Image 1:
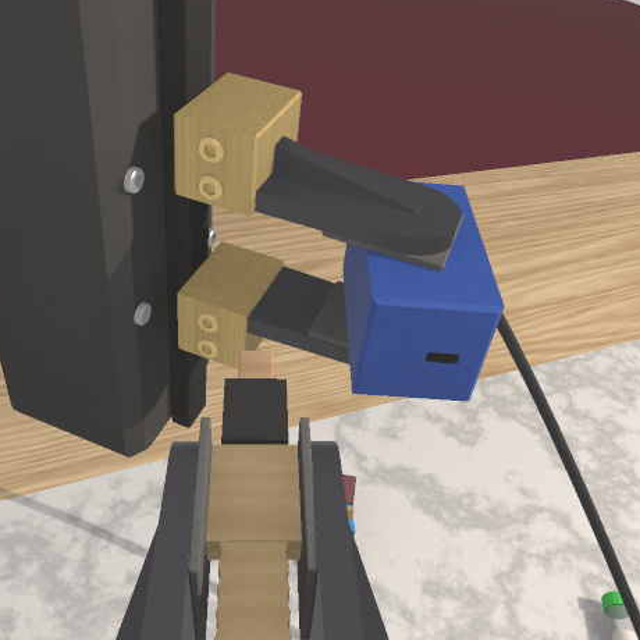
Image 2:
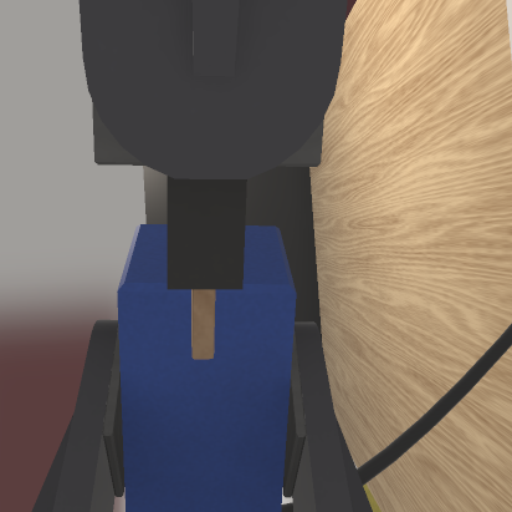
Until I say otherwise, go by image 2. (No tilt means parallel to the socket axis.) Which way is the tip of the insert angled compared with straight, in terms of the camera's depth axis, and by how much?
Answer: Toward the camera, 2°
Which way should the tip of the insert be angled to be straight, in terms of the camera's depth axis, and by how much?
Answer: Away from the camera, 2°
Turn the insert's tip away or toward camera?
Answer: away
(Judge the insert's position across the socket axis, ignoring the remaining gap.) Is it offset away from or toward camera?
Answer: Toward
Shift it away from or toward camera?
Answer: Away
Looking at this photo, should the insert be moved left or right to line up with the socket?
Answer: It should be moved right.
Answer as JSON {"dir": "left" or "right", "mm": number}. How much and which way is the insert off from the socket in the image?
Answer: {"dir": "left", "mm": 0.7}
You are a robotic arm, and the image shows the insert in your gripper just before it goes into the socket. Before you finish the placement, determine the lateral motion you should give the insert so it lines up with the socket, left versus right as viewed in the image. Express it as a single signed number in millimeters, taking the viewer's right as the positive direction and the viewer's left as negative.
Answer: +0.7 mm
